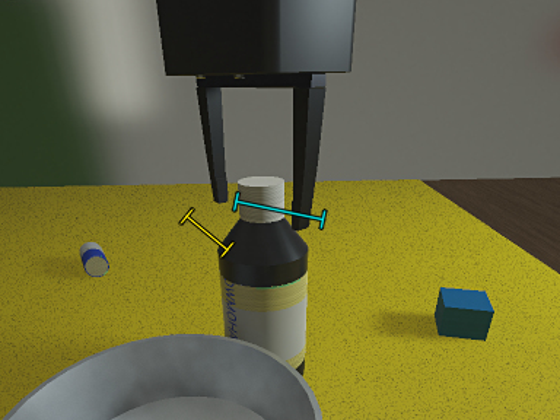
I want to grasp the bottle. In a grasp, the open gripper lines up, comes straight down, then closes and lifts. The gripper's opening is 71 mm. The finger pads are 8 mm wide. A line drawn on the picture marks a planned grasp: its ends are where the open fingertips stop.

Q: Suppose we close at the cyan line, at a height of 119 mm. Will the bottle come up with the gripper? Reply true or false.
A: false
